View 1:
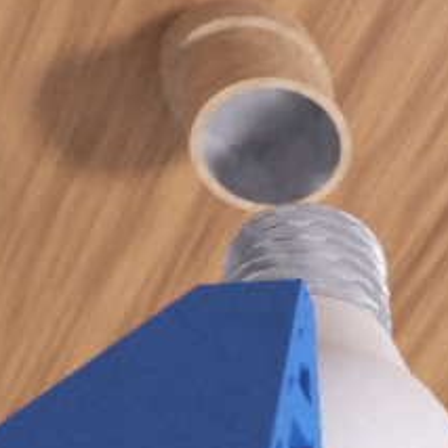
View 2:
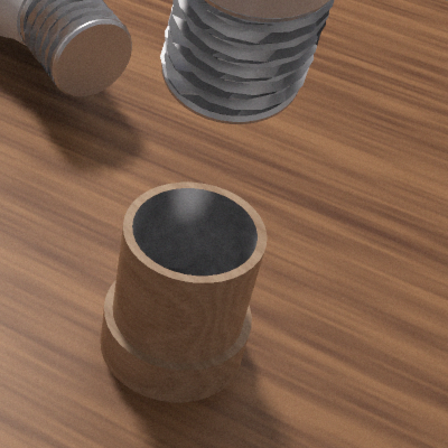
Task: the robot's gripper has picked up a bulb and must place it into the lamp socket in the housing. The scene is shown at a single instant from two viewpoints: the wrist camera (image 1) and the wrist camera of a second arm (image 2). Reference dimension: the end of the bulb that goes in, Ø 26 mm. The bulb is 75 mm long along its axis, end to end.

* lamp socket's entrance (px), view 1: [274, 148]
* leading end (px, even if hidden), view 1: [308, 261]
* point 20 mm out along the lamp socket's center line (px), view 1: [292, 198]
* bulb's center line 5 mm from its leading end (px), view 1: [307, 279]
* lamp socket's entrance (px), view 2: [194, 230]
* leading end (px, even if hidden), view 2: [230, 72]
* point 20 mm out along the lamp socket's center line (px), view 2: [209, 158]
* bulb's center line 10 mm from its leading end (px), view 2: [241, 31]
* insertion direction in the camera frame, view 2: [0.01, 0.63, 0.78]
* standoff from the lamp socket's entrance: 41.1 mm
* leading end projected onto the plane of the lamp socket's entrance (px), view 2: [196, 234]
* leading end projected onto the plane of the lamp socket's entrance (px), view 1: [268, 150]

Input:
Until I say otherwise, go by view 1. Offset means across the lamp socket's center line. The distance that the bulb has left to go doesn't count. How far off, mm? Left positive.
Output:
1.2 mm

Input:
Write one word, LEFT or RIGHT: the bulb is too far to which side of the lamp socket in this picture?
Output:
LEFT

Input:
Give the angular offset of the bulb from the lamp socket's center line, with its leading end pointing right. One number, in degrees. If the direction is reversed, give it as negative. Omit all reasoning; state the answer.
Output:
11.8

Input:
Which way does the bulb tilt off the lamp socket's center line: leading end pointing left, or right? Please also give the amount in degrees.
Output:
11.8° right

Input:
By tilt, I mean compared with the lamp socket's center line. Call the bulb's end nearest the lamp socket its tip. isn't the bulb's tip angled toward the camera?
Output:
no

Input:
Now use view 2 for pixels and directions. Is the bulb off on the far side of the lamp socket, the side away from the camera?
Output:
No

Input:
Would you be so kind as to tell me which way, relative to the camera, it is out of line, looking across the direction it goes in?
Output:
Toward the camera
